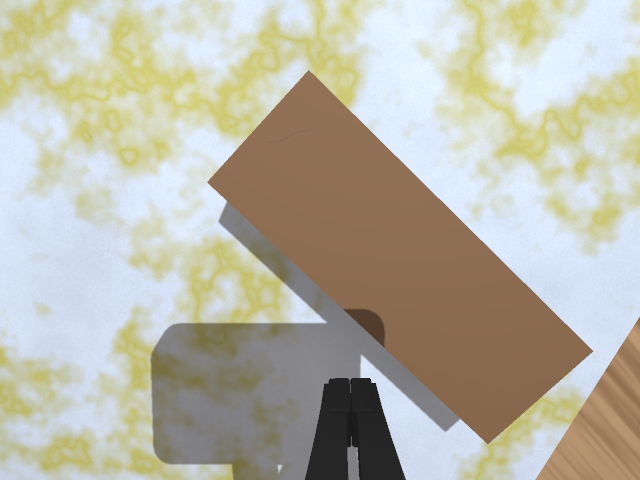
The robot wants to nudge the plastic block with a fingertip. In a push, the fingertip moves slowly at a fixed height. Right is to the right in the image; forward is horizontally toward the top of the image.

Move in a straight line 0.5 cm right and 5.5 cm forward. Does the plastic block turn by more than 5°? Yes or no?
Yes
